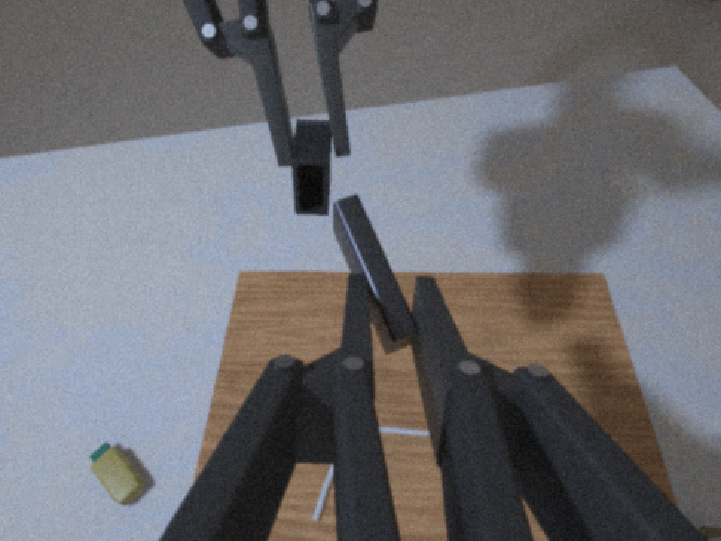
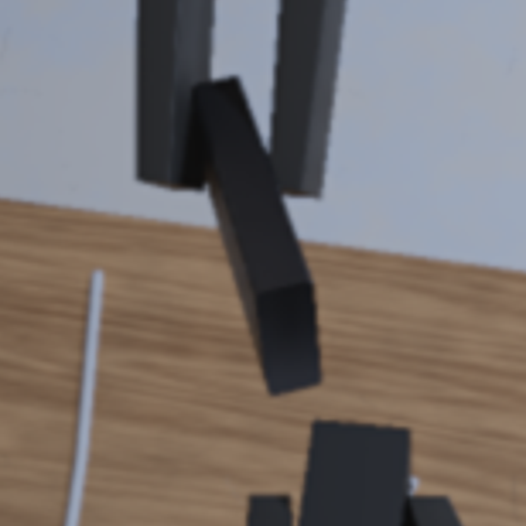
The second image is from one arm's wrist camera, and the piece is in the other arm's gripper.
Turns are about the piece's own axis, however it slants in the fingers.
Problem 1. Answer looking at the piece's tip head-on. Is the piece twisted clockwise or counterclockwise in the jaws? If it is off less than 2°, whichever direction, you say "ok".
ok
